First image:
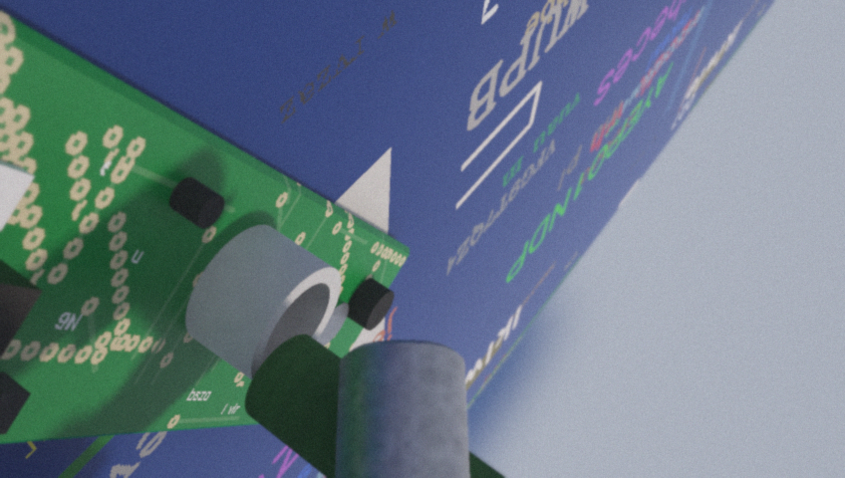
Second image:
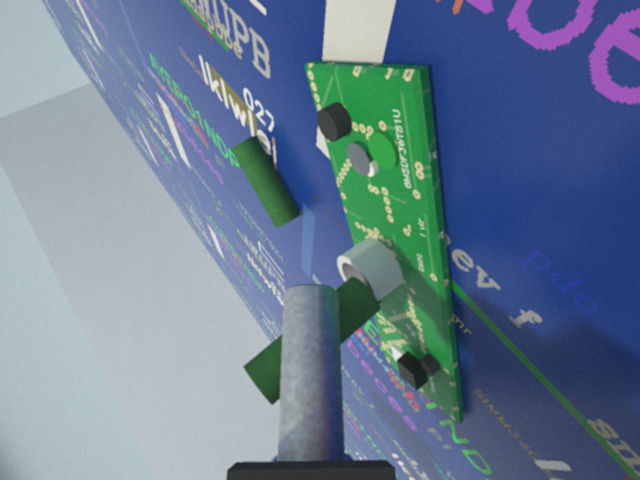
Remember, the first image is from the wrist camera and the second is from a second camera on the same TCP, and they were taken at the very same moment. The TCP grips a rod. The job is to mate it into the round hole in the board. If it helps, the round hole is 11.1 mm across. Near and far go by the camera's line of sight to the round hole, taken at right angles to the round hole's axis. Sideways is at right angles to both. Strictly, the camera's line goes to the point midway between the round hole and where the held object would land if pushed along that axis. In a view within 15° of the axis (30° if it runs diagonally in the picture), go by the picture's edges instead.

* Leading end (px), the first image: [280, 376]
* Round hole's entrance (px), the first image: [297, 326]
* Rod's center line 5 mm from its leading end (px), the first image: [314, 401]
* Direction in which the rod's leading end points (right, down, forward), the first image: [-0.78, -0.48, 0.40]
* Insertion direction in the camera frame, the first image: [-0.81, -0.50, 0.30]
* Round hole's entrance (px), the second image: [355, 280]
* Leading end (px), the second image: [365, 293]
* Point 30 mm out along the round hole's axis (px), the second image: [256, 351]
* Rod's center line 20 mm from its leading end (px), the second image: [301, 347]
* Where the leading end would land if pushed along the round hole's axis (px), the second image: [369, 290]
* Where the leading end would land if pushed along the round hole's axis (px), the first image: [271, 369]

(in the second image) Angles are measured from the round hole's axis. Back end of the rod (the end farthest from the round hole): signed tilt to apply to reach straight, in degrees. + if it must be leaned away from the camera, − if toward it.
-4°

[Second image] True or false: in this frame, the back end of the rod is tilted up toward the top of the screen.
False

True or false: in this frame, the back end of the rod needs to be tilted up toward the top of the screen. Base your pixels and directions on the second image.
True

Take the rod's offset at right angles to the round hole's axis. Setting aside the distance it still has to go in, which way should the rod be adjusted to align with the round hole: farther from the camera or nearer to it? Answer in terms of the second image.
Farther
